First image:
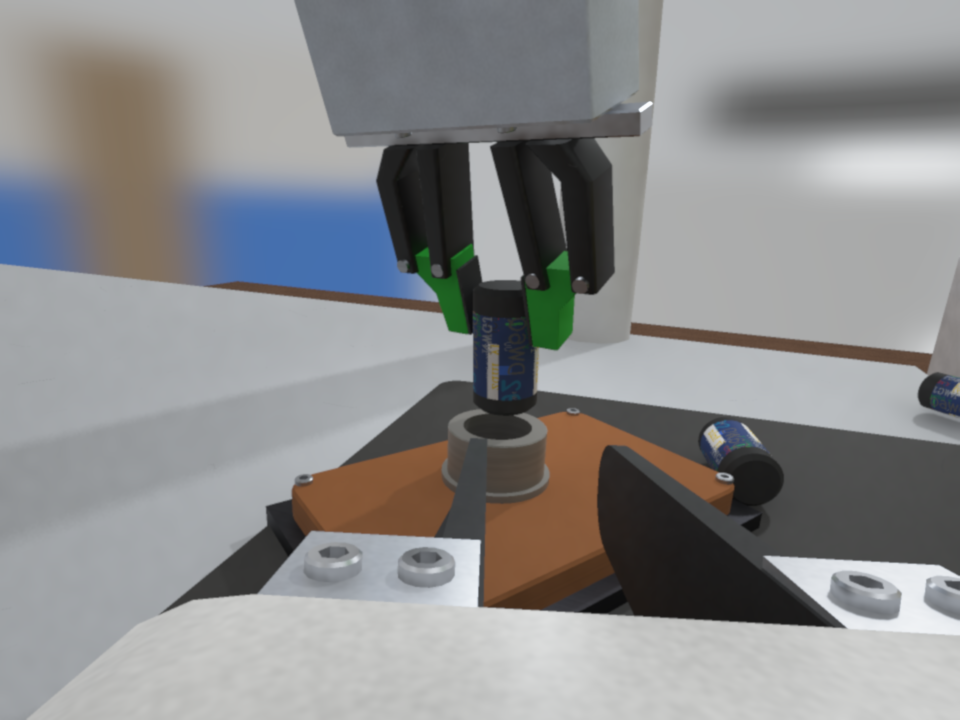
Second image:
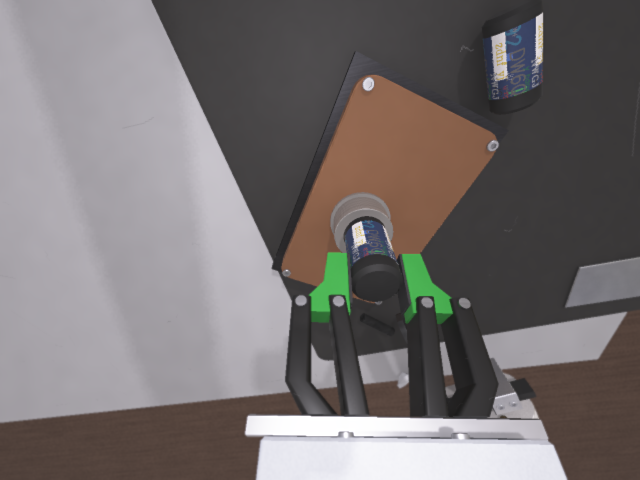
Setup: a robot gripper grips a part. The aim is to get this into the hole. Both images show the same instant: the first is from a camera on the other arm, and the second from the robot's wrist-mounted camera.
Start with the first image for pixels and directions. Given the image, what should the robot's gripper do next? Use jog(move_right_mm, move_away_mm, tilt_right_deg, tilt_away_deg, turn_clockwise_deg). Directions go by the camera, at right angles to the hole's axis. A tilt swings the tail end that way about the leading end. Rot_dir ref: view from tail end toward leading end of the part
jog(-2.1, -5.6, 2, 2, 0)
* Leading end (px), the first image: (504, 405)
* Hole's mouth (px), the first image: (497, 425)
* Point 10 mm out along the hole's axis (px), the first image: (499, 399)
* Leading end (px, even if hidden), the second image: (364, 231)
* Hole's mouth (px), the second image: (363, 235)
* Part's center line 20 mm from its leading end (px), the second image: (369, 253)
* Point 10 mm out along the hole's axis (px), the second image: (366, 244)
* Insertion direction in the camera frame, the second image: [0.00, -0.55, 0.83]
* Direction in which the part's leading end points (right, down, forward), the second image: [0.01, -0.59, 0.80]
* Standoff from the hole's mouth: 5.9 mm
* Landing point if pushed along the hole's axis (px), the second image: (363, 226)
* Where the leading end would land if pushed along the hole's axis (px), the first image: (503, 420)
